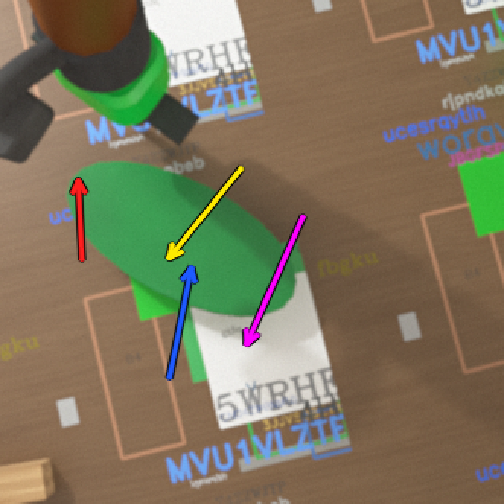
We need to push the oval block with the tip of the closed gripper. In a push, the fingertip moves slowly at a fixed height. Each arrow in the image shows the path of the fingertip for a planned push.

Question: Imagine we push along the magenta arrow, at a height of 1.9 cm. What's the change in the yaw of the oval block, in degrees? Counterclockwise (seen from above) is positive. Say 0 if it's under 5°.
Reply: -31
